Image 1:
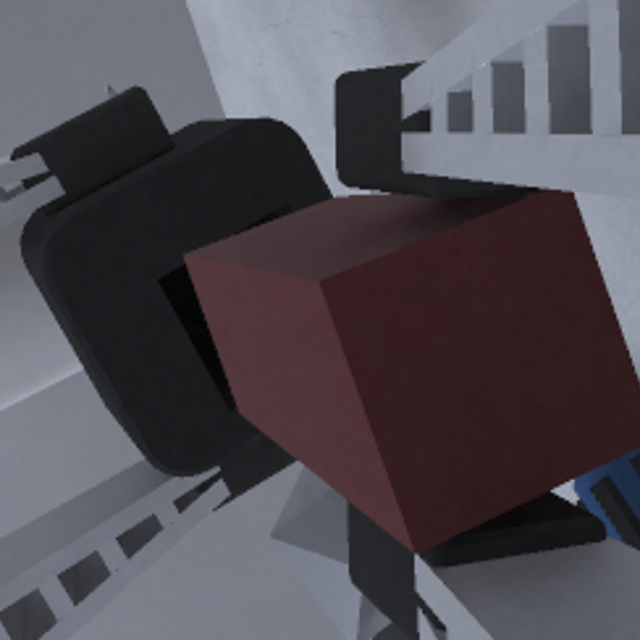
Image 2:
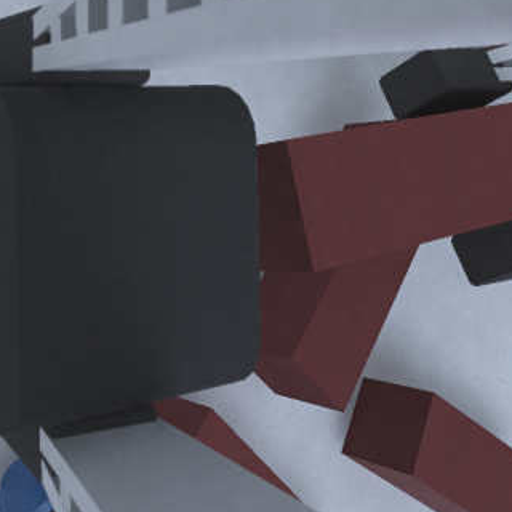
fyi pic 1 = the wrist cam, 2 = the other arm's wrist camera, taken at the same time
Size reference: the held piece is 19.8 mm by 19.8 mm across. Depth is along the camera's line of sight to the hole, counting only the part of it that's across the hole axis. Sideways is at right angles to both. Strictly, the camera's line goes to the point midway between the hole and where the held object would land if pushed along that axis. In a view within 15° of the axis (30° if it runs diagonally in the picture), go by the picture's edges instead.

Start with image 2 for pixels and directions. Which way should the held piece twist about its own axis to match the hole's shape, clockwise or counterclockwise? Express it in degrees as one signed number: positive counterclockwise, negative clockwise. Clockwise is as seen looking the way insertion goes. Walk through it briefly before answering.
Across its tip, its midline runs from (243, 147) to (268, 271)
Matched to the hole, that would run from (250, 146) to (261, 270)
So it's rolled about 10° clockwise
Answer: +10
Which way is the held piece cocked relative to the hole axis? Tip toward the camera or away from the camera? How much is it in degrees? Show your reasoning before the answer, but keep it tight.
Tip at (255, 208)
50 mm back along its center line: (464, 165)
If it were straight, that would be at (458, 187)
The difference has a component of 11.4 px toward the camera
At about 4.92 px/mm, that's 11.4 / 4.92 = 2.3 mm
Its tail end leans asin(2.3 / 50) = 3° that way, so its tip points away from the camera
Answer: Away, 3 degrees
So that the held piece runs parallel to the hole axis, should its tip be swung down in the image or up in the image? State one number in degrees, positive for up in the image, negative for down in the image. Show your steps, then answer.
Tip at (255, 208)
50 mm back along its center line: (464, 165)
If it were straight, that would be at (458, 187)
The difference has a component of 21.4 px up in the image
At about 5.46 px/mm, that's 21.4 / 5.46 = 3.9 mm
Its tail end leans asin(3.9 / 50) = 4° that way, so its tip points down in the image
Answer: +4
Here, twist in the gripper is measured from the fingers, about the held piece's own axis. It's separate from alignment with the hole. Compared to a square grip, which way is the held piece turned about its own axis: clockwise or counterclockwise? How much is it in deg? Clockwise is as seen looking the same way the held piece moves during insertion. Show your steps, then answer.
Across its tip, its midline runs from (243, 147) to (268, 271)
Square in the fingers, that would run from (232, 152) to (280, 268)
So it's rolled about 17° counterclockwise
Answer: Counterclockwise, 17 degrees
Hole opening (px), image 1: (260, 306)
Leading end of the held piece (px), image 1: (289, 303)
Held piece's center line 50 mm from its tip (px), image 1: (413, 338)
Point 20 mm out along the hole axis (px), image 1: (302, 326)
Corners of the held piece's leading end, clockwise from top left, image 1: (182, 254), (336, 196), (390, 349), (239, 413)
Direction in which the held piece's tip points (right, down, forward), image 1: [-0.30, 0.07, 0.95]
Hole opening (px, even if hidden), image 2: (155, 241)
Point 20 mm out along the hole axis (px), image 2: (258, 228)
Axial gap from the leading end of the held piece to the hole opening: 19.5 mm
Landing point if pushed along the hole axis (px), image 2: (155, 219)
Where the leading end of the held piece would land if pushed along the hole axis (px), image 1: (248, 285)
